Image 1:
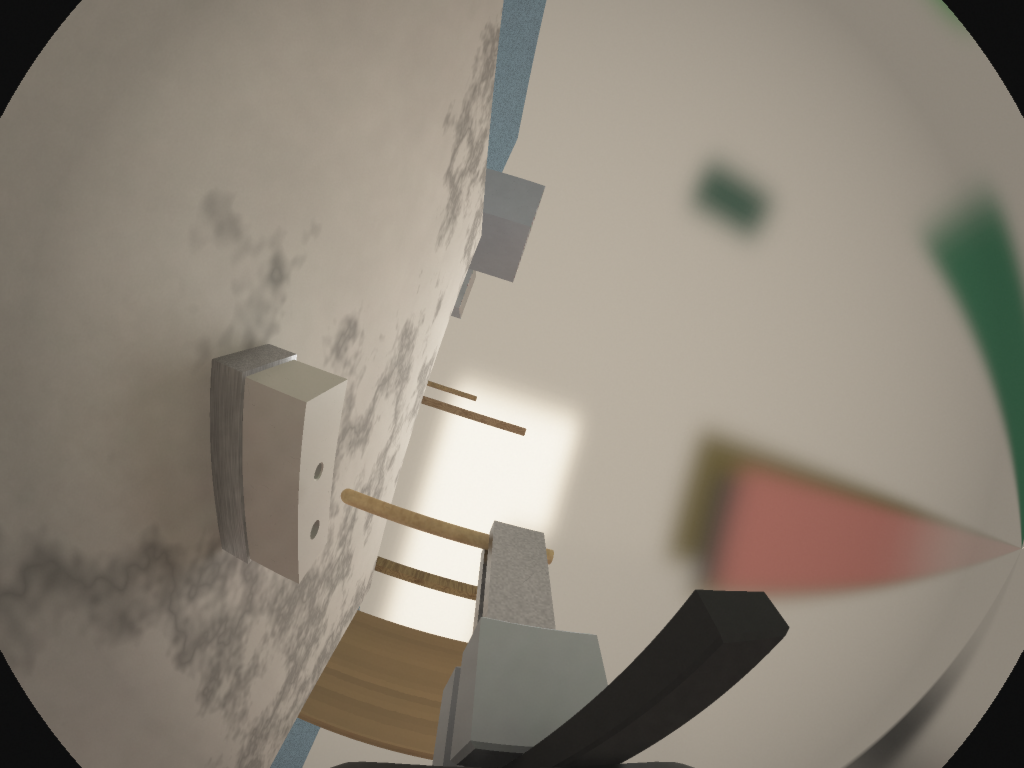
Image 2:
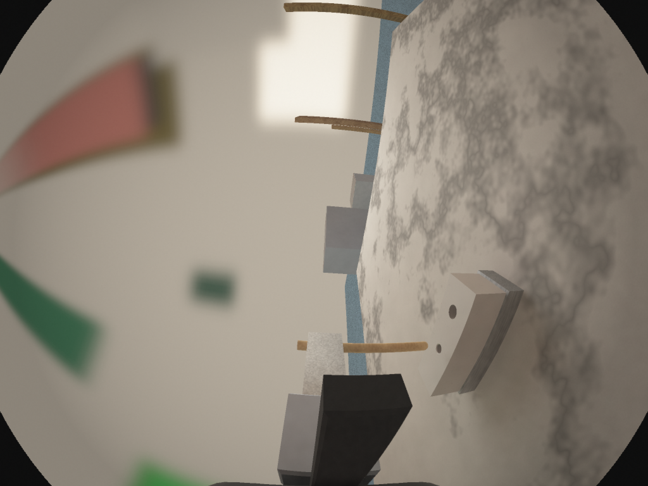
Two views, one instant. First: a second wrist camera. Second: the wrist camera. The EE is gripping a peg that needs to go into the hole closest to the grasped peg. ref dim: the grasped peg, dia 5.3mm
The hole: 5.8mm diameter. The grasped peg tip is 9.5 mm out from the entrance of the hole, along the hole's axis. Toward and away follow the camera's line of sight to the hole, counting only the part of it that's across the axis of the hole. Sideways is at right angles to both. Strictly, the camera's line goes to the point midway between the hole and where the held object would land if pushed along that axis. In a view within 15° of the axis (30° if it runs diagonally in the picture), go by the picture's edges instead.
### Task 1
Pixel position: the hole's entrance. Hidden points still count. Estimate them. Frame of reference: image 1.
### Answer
[318, 471]
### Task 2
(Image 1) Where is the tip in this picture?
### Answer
[341, 493]
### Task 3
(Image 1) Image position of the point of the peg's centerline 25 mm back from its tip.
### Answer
[411, 519]
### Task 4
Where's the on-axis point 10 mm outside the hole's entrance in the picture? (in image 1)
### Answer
[345, 482]
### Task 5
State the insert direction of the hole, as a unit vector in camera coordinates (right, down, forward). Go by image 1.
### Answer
[-0.95, -0.31, -0.08]
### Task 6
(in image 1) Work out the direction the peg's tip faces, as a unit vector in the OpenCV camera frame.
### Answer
[-0.95, -0.31, -0.08]
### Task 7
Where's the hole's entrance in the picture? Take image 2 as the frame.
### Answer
[438, 348]
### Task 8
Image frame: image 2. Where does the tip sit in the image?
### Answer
[427, 345]
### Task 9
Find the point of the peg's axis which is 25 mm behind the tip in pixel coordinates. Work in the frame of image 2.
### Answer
[387, 347]
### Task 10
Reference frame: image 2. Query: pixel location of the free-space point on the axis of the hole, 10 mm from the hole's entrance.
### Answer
[424, 350]
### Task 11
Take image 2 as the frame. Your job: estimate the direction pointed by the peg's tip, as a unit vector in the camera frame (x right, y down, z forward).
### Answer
[1.00, 0.07, 0.02]
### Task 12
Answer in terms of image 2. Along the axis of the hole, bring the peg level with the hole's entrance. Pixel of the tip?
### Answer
[441, 344]
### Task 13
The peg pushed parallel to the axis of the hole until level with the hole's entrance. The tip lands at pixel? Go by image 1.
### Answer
[316, 483]
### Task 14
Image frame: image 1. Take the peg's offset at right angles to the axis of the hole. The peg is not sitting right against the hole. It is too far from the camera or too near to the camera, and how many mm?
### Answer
Too far from the camera, by 1.9 mm.
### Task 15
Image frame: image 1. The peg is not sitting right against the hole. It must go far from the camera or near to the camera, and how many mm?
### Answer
Near to the camera, by 1.9 mm.
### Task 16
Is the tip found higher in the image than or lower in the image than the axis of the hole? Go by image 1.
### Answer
lower
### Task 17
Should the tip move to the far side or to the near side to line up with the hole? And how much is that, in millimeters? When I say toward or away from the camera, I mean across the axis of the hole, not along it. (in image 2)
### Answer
3.6 mm to the far side
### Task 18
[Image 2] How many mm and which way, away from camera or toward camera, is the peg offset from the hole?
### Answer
3.6 mm toward the camera.
